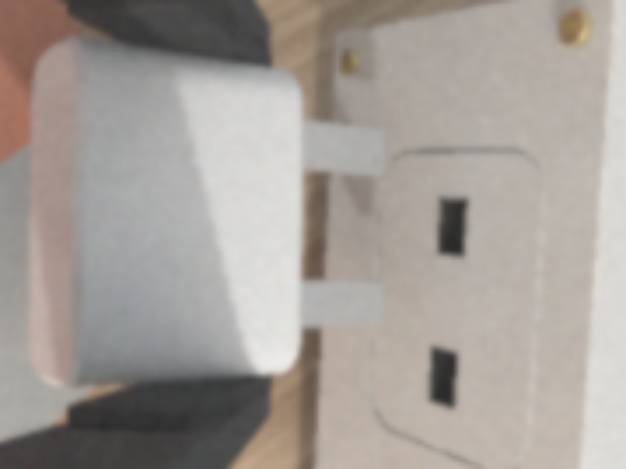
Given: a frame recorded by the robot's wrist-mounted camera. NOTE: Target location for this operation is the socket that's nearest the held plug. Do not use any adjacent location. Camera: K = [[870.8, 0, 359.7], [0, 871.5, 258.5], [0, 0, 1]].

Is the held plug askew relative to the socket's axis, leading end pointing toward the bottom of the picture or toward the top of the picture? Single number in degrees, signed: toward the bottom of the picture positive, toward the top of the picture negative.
1
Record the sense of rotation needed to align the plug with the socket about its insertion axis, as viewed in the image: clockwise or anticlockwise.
clockwise
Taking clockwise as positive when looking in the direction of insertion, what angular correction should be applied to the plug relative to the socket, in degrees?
5°
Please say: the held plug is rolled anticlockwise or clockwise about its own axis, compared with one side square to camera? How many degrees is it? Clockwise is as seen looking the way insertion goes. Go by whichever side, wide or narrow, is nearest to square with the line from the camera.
Anticlockwise, 3 deg
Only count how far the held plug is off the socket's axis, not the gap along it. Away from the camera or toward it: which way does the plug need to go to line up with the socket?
toward
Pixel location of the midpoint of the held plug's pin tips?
(378, 227)
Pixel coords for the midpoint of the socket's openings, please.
(447, 302)
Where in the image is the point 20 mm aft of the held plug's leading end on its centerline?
(261, 222)
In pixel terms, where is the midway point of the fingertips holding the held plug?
(225, 221)
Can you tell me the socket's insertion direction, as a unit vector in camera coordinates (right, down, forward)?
[0.81, 0.00, 0.58]
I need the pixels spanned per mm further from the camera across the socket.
4.6
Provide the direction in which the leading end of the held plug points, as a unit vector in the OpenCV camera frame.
[0.80, 0.01, 0.60]
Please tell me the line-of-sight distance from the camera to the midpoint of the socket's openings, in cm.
12.7 cm
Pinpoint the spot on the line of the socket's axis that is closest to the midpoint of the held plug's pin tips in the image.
(413, 304)
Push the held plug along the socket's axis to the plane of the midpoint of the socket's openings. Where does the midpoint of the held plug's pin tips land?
(411, 228)
